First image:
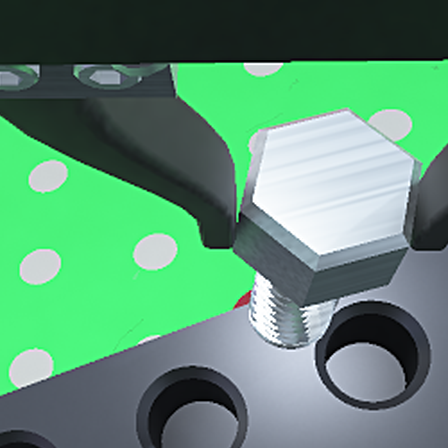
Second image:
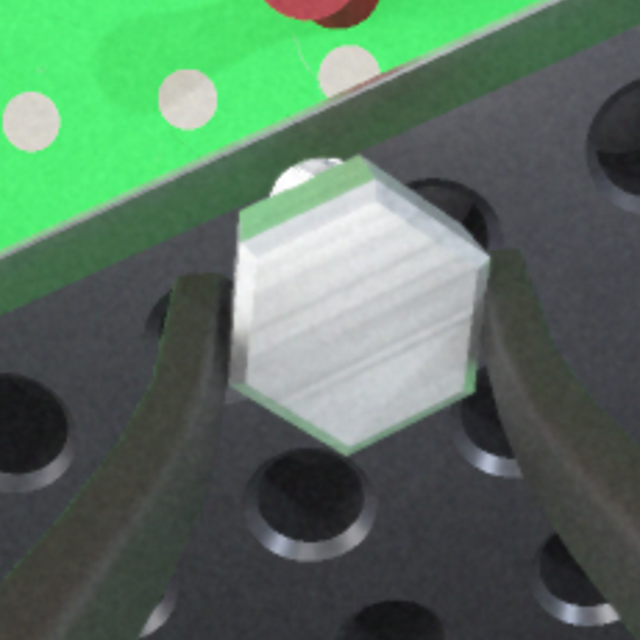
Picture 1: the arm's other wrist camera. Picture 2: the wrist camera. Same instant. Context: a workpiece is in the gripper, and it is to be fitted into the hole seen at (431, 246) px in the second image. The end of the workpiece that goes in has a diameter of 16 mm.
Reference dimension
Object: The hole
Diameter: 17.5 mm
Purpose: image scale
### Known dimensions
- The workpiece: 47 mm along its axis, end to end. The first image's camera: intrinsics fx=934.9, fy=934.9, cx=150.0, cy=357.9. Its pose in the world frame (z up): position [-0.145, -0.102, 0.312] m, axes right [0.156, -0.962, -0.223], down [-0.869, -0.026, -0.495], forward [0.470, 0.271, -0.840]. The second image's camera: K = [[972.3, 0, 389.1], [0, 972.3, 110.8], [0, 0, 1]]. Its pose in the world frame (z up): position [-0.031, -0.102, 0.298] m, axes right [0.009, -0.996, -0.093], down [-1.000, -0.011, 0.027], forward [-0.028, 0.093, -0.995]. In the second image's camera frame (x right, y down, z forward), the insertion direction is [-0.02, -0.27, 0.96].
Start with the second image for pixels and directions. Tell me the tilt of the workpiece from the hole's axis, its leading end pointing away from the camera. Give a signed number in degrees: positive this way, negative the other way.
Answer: 7

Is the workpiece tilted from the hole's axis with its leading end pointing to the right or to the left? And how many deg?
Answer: left, 8°

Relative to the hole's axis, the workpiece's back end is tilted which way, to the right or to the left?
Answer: right

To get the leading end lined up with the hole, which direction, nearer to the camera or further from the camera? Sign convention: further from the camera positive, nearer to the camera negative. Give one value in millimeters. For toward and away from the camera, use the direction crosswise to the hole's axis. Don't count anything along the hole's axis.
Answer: 7.1

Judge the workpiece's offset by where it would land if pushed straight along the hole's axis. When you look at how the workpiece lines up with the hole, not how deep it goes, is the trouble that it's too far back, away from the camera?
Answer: No
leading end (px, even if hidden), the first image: (288, 313)
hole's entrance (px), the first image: (372, 354)
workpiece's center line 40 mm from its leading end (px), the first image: (325, 204)
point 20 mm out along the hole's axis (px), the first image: (382, 323)
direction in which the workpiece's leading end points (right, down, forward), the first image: [0.00, 0.37, 0.93]
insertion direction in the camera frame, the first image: [0.14, 0.26, 0.96]
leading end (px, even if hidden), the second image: (321, 209)
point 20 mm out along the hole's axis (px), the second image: (441, 309)
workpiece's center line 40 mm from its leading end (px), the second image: (354, 302)
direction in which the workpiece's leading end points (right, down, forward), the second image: [-0.16, -0.15, 0.98]
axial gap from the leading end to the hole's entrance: 1.4 mm
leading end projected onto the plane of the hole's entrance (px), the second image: (321, 205)
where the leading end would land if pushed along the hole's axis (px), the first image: (288, 315)
